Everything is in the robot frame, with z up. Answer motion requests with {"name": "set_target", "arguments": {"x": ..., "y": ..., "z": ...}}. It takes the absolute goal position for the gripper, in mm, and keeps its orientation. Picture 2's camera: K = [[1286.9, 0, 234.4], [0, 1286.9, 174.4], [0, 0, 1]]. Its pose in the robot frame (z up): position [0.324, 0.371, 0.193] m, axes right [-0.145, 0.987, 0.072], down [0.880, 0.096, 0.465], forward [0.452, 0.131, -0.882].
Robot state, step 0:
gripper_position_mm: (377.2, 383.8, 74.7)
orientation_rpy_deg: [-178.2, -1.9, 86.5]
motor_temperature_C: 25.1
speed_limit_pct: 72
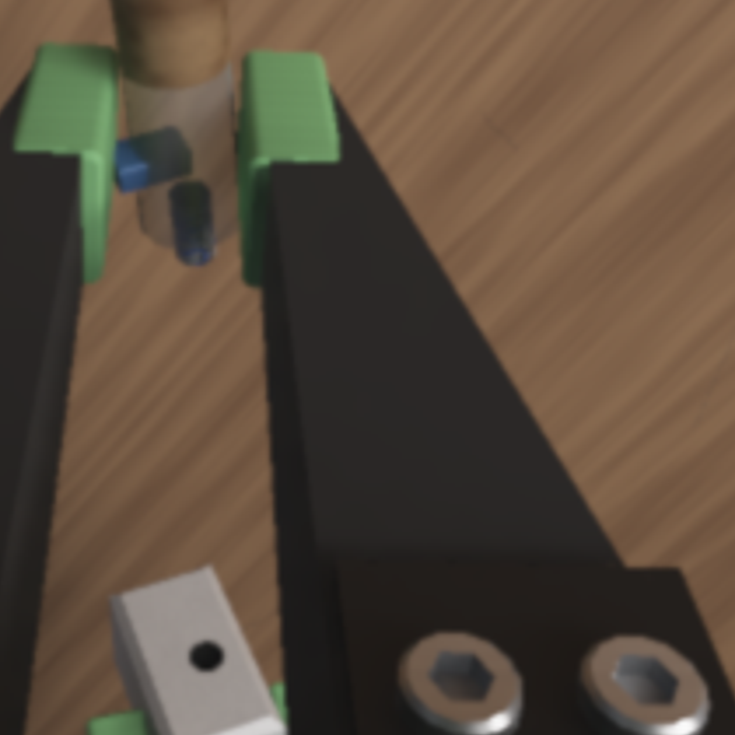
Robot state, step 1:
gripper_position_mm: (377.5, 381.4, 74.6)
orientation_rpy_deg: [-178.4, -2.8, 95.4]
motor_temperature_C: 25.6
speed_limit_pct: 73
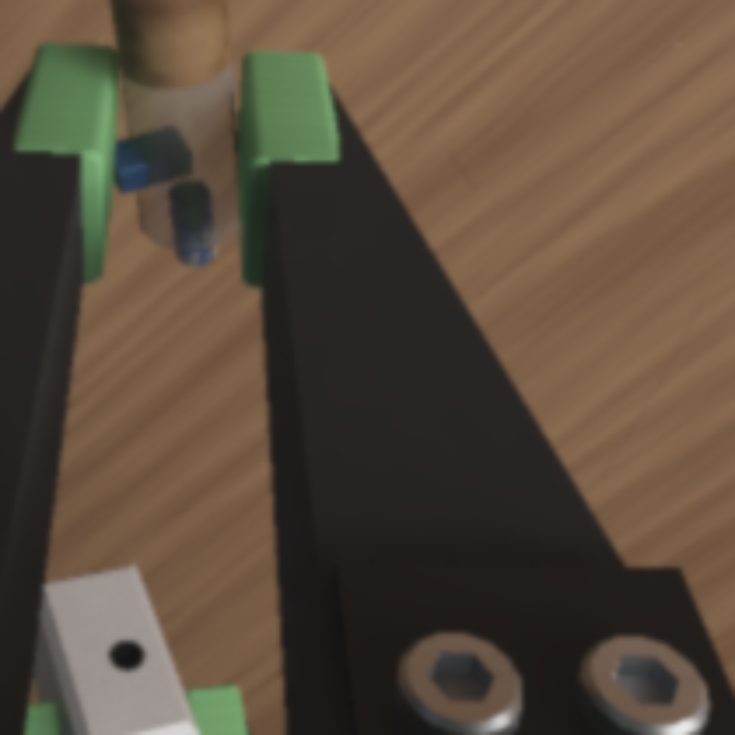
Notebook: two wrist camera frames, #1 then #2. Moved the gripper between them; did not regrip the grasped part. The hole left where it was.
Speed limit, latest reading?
73%

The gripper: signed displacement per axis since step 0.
(0.3, -2.4, -0.1)
